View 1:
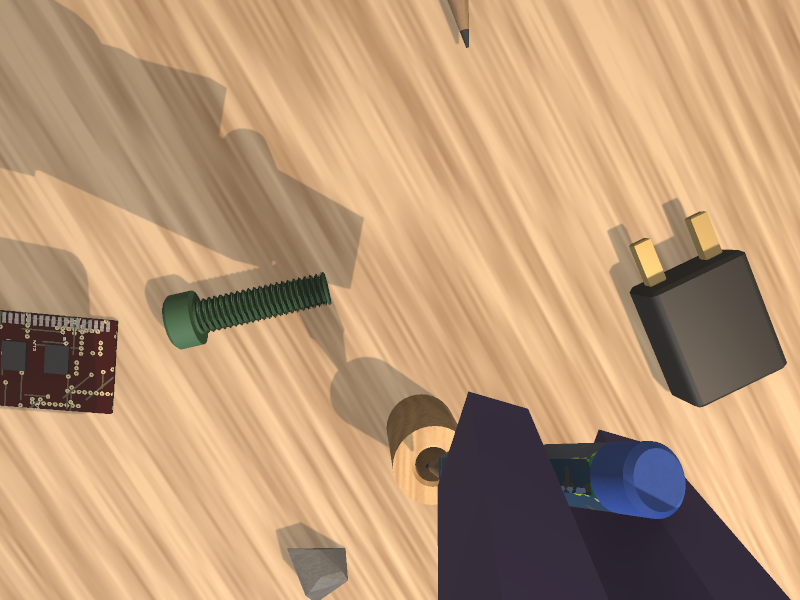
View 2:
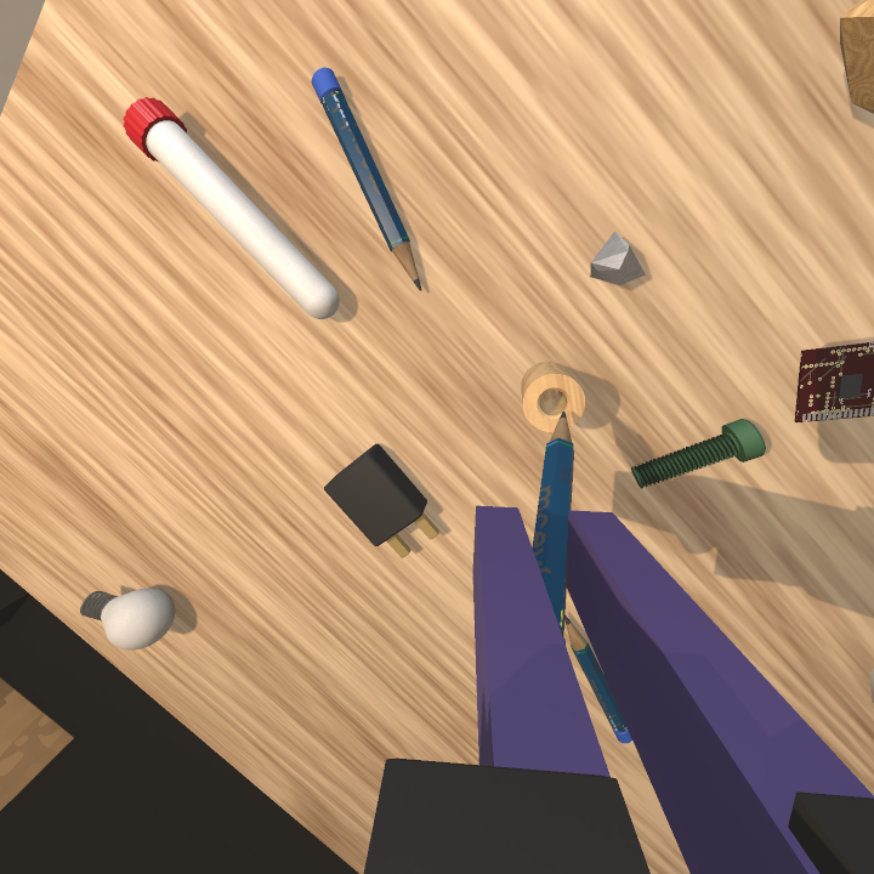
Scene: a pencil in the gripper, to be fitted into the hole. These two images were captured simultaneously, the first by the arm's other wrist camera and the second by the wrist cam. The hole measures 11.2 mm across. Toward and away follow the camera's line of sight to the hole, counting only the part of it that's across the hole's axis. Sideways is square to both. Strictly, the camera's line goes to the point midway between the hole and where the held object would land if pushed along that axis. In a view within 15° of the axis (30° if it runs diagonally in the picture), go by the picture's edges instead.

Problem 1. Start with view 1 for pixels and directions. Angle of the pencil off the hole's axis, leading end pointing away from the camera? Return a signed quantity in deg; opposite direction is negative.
16
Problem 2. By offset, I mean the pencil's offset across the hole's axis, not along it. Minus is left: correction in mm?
1.9 mm
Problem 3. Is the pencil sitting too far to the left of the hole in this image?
Yes
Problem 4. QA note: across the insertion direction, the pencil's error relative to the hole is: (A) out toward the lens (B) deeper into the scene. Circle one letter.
A
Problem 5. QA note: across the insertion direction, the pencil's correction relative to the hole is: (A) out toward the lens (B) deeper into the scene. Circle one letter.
B
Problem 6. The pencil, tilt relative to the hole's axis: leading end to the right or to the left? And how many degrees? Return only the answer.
left, 18°
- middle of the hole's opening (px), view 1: (433, 465)
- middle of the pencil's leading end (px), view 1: (427, 466)
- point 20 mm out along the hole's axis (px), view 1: (443, 494)
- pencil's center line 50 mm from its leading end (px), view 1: (504, 470)
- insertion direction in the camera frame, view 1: [-0.08, -0.11, 0.99]
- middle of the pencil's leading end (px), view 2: (563, 412)
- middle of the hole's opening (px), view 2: (553, 403)
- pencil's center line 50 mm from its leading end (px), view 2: (554, 510)
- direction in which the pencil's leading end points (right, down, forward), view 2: [0.28, -0.63, 0.72]
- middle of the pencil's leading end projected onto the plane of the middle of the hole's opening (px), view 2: (561, 408)
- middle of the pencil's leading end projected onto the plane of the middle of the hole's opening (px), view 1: (424, 457)
